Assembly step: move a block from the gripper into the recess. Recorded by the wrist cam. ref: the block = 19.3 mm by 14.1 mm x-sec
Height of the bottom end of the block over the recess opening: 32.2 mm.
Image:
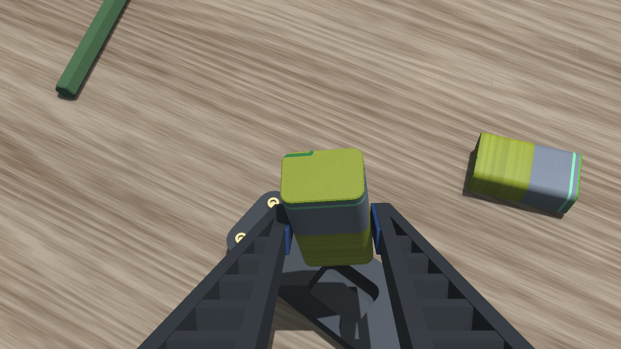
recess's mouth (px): (343, 289)
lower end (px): (338, 242)
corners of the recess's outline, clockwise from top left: (332, 253), (383, 289), (354, 327), (303, 288)
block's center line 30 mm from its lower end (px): (324, 186)
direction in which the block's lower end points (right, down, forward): [0.15, 0.54, 0.83]
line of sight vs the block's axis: 27°
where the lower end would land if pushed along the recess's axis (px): (337, 279)
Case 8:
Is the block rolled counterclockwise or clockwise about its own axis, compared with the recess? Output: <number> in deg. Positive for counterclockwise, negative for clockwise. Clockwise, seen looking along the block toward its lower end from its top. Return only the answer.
38
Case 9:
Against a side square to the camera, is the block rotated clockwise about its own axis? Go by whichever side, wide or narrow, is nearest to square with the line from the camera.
yes
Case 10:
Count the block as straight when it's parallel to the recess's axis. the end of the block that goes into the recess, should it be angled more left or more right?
left
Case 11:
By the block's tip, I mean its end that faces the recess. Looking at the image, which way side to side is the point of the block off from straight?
Right
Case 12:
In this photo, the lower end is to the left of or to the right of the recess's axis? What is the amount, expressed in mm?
left, 2 mm
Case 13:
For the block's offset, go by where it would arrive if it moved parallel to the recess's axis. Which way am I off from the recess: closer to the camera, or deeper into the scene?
Deeper into the scene.
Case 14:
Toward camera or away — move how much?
3 mm toward the camera.
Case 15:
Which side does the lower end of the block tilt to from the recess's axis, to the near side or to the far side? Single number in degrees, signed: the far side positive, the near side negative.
-5
